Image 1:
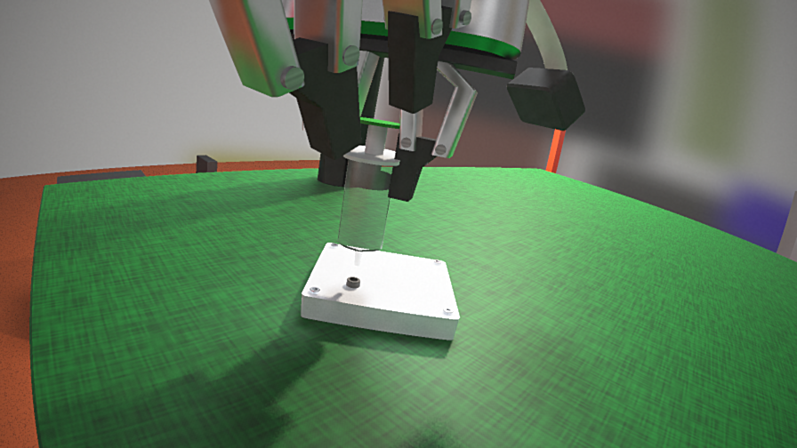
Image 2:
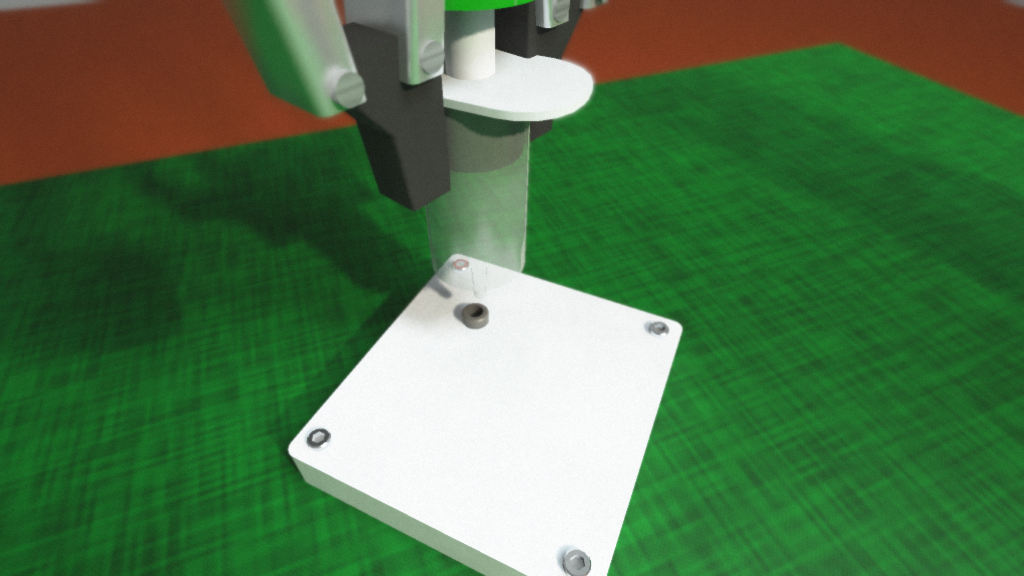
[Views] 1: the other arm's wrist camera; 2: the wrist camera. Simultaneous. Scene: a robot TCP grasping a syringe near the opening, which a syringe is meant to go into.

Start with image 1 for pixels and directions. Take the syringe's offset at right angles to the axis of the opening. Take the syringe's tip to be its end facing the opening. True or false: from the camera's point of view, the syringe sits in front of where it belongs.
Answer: False

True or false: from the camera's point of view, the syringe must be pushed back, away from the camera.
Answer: False

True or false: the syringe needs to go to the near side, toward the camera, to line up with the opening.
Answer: True
